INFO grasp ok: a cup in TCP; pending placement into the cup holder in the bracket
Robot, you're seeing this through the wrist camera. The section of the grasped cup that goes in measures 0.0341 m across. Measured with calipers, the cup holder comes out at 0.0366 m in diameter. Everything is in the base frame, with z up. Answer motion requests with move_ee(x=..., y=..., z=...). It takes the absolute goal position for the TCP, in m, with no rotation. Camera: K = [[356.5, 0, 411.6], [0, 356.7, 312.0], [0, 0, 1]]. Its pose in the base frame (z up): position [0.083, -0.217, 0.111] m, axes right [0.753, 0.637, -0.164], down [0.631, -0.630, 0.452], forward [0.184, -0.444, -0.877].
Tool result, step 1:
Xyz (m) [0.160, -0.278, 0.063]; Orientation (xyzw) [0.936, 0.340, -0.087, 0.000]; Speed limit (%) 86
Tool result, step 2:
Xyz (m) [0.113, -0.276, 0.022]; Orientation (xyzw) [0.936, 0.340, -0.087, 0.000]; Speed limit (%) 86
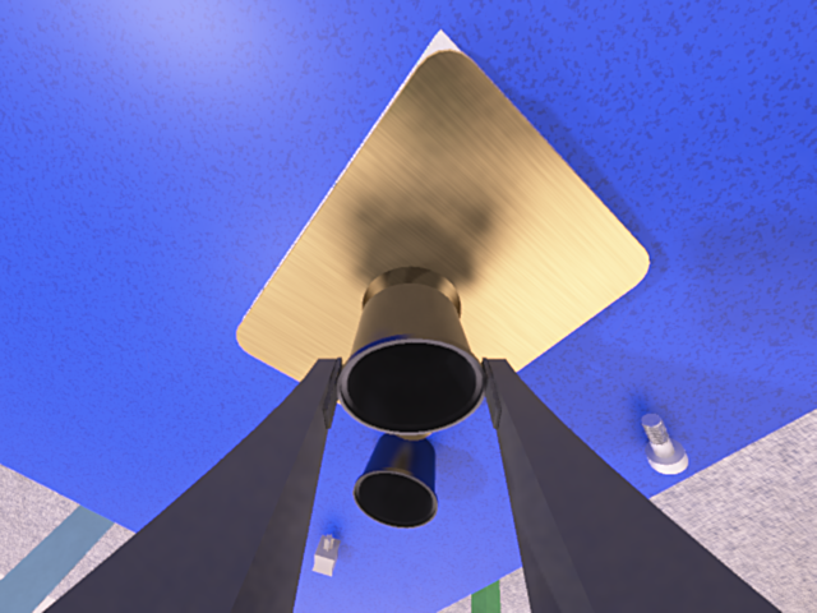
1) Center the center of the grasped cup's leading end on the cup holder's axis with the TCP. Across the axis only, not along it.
move_ee(x=0.113, y=-0.275, z=0.022)

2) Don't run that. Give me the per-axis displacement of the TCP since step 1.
[-0.047, 0.002, -0.041]

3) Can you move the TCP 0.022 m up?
move_ee(x=0.113, y=-0.276, z=0.044)
